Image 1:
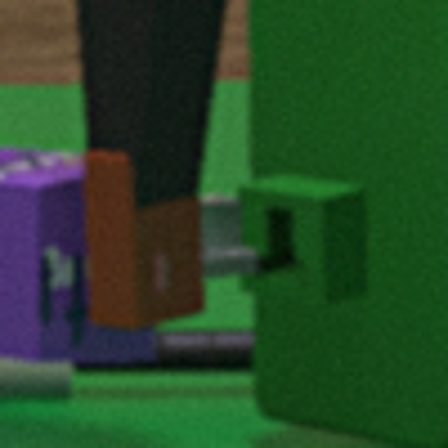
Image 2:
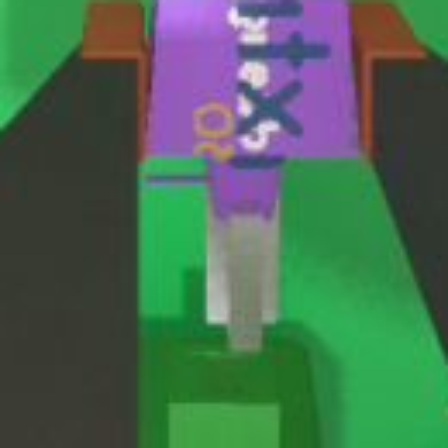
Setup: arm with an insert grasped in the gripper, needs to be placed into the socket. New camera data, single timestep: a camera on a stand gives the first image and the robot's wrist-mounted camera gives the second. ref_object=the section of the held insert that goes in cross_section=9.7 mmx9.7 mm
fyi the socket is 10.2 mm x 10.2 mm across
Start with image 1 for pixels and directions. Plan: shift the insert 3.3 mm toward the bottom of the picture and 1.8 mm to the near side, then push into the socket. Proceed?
Not yet. Tilt the insert's tail end 4.5° toward the bottom of the picture, pivoting on its tip. Roll it 2.5° clockwise, as seen from its tail end. Then make that move, and slide it straight in.
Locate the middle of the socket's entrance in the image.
[280, 245]
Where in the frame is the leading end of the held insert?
[229, 232]
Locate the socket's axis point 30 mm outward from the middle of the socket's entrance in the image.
[133, 284]
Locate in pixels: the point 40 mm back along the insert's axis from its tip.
[25, 258]
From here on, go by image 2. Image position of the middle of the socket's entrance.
[222, 372]
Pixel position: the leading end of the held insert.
[243, 330]
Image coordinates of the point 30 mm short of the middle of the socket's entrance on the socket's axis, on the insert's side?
[222, 154]
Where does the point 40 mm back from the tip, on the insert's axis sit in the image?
[245, 43]
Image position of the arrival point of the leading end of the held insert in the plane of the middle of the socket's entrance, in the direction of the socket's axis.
[243, 384]
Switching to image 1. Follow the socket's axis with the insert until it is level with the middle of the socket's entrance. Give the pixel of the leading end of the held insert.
[264, 223]
